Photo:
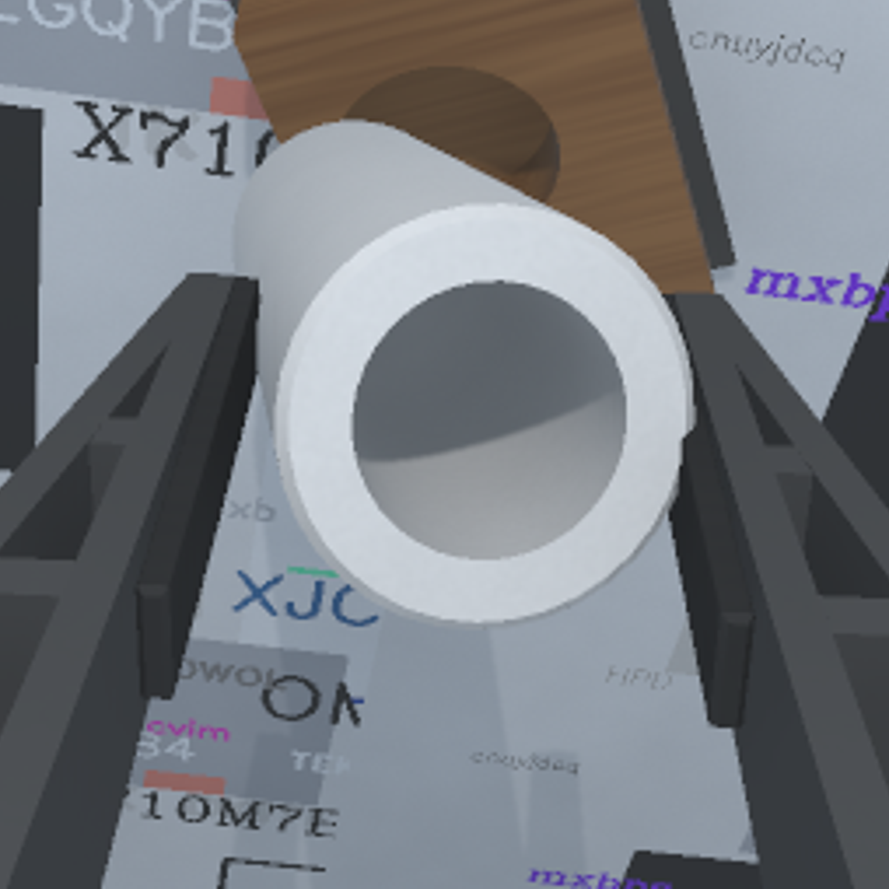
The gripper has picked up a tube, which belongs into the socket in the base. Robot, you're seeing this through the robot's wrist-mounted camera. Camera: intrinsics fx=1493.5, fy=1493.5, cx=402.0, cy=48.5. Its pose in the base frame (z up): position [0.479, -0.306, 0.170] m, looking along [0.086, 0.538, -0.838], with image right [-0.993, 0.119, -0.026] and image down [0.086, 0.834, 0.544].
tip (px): (352, 240)
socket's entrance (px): (446, 161)
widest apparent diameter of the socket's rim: 228 px
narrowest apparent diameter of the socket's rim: 181 px
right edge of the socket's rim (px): (560, 165)
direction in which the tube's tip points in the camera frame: [-0.15, -0.02, 0.99]
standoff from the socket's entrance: 16.9 mm
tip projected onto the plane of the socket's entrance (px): (358, 165)
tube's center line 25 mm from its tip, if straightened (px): (341, 372)
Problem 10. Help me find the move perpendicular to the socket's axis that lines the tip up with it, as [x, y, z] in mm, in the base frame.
[-12.9, 0.5, 0.0]
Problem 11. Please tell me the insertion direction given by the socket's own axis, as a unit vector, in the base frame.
[0.00, 0.00, -1.00]
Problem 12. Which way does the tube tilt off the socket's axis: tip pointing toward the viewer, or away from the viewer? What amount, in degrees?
32° away
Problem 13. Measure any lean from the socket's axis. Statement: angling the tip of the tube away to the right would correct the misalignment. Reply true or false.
true
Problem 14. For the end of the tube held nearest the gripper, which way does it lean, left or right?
right
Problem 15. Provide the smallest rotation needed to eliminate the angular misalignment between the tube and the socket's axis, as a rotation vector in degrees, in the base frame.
[-30, 14, 0]
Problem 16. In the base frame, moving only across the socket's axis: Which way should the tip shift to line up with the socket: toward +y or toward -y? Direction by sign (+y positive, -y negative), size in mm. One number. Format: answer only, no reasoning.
+0.5
